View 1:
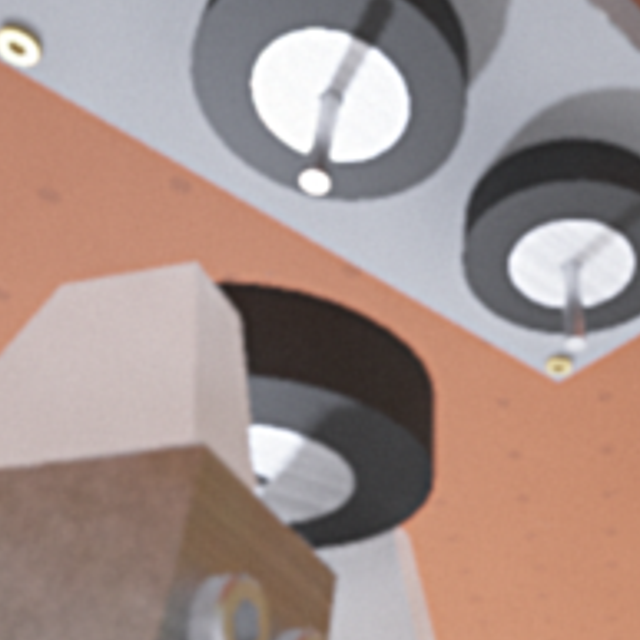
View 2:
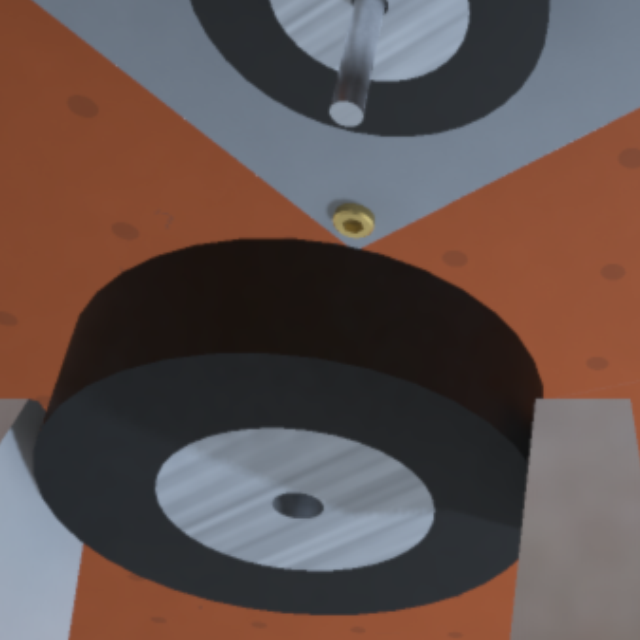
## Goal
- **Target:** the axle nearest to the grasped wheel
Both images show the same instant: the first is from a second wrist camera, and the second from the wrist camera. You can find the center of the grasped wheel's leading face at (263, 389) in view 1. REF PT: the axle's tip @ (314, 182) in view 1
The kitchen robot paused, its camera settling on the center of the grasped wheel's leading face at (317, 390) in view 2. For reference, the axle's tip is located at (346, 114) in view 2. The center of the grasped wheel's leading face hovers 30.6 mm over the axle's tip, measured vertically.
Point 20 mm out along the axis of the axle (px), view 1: (290, 302)
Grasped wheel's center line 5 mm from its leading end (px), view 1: (257, 429)
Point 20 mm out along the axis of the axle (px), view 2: (312, 275)
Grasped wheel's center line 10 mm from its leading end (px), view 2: (299, 495)
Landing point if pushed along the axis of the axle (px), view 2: (367, 130)
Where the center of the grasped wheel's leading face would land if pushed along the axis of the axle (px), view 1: (304, 194)

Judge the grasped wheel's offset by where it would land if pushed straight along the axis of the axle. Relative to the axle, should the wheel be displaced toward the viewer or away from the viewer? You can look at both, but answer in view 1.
Toward the viewer

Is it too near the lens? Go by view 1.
No

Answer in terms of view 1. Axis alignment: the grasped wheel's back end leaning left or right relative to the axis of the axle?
Right

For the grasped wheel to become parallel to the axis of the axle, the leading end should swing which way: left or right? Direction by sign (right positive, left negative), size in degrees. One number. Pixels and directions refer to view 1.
3

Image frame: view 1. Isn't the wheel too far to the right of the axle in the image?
No

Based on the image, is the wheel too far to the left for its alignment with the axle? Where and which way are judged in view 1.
Yes

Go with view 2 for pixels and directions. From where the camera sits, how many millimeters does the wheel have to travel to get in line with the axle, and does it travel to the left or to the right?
2.2 mm, to the left

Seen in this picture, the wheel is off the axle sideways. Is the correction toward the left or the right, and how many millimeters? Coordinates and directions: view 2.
Toward the left, 2.2 mm
